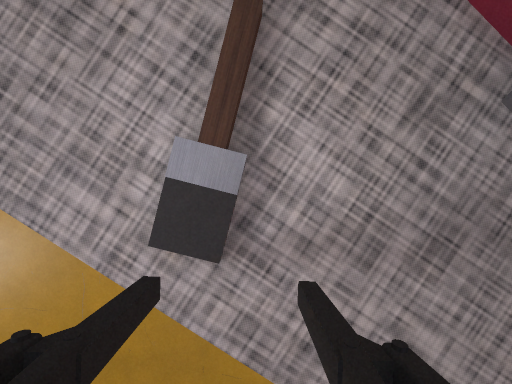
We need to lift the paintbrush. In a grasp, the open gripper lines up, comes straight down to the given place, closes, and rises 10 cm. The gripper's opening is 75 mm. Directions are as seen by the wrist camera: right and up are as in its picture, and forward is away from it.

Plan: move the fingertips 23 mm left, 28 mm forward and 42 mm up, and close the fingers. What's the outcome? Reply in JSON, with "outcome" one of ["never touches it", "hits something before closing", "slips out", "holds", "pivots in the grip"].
{"outcome": "holds"}

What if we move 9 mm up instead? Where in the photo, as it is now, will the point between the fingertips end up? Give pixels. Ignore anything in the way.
(229, 274)
